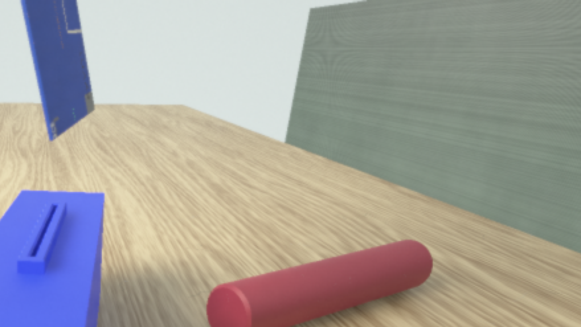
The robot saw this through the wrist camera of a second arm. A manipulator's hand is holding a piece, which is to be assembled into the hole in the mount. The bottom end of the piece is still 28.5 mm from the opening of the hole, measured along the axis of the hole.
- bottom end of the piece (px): (75, 123)
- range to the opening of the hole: 16.8 cm
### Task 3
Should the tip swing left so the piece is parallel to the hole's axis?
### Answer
yes
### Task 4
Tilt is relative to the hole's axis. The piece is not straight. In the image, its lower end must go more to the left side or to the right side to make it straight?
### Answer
left
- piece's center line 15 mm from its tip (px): (64, 59)
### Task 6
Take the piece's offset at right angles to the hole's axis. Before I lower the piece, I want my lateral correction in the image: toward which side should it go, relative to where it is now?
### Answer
The left.
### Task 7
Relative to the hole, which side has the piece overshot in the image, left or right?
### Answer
Right
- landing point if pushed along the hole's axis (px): (74, 230)
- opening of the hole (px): (45, 225)
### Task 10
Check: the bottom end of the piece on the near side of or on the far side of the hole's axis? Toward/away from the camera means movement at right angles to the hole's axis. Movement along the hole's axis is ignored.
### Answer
near side
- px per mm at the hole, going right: 3.4
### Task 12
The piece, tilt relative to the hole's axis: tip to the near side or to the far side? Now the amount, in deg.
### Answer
1° to the near side
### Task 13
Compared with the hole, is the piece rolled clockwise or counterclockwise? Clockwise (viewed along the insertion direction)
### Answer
clockwise
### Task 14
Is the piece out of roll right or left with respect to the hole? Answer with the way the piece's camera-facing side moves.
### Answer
left
